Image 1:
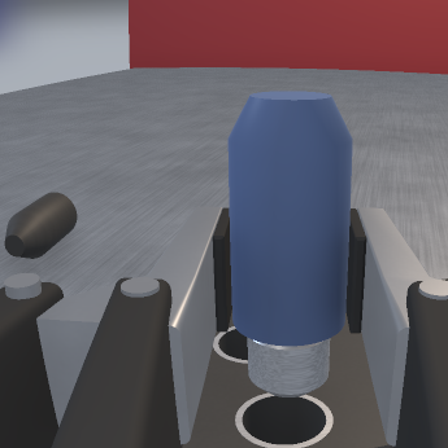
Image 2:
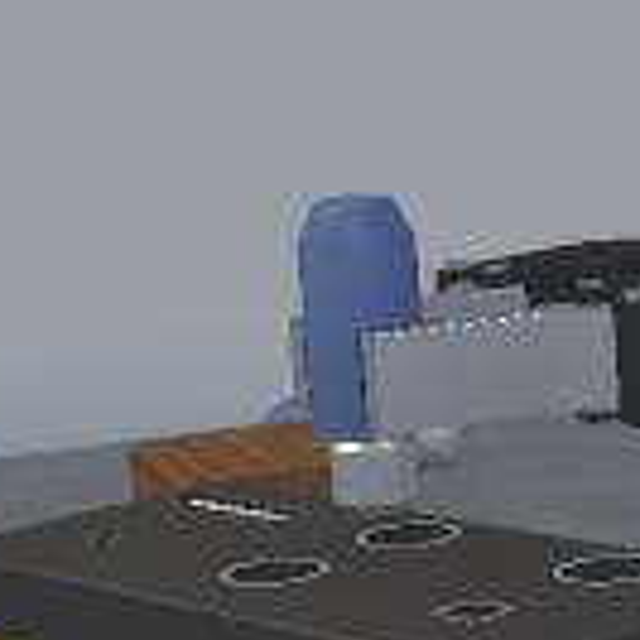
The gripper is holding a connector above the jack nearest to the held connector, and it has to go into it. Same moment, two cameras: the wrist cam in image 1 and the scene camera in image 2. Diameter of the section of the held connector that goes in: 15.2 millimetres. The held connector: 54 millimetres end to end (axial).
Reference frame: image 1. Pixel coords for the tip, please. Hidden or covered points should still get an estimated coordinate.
(288, 381)
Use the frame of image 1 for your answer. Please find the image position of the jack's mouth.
(284, 418)
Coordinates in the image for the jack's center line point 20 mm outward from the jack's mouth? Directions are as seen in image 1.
(284, 327)
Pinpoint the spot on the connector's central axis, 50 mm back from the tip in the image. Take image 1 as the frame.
(290, 119)
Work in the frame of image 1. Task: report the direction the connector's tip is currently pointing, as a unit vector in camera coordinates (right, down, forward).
[-0.01, 0.96, 0.29]
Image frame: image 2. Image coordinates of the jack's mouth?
(408, 535)
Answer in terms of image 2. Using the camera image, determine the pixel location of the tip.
(378, 509)
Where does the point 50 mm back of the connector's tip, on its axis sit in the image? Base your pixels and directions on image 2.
(354, 222)
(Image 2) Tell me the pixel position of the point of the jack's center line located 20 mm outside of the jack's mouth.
(399, 422)
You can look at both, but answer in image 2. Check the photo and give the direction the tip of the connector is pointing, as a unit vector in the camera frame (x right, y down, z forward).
[0.08, 0.97, 0.23]
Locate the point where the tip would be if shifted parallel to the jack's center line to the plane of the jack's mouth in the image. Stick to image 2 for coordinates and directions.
(381, 539)
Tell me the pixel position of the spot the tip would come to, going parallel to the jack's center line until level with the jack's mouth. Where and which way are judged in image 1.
(288, 403)
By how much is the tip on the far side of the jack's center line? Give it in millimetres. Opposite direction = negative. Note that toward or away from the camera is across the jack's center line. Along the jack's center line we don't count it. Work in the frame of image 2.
-1
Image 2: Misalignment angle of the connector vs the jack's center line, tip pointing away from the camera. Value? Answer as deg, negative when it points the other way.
0
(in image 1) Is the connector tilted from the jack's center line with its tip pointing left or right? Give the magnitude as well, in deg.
0 degrees
